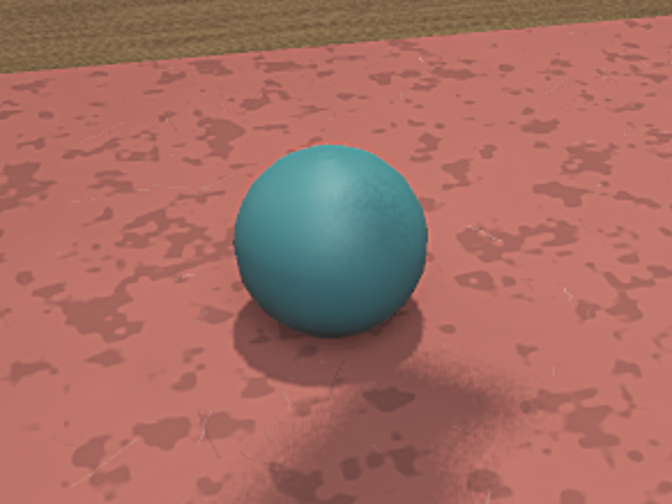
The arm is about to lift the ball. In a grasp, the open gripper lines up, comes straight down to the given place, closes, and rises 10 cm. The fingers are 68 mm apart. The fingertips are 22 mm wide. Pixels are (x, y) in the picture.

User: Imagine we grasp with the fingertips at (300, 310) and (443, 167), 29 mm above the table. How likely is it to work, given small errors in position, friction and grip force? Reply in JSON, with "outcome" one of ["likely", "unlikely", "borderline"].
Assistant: {"outcome": "borderline"}
